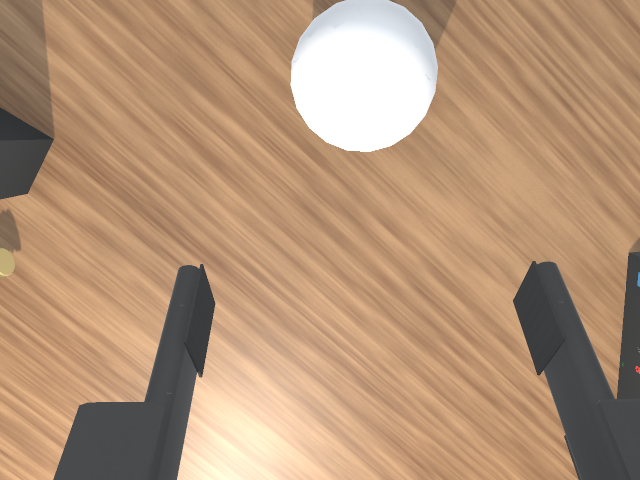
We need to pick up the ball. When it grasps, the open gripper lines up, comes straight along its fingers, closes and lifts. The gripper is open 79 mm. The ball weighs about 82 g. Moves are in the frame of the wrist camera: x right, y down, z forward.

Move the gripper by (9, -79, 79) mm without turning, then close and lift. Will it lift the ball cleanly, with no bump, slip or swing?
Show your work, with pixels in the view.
Open fingertips: (274, 80) and (462, 77)
Their height above the table: 42 mm
Way in: clear.
The fingers overlap it by 23 mm from their tips.
Width at the pads: 60 mm
Once gripped, the pads press on it about 15° from head-on.
Weight: about 82 g
Center of mass: (363, 77)
The pads can hold that.
Answer: Yes

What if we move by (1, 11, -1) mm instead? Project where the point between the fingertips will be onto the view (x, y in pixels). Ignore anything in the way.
(368, 329)

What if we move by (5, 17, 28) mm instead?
(371, 327)
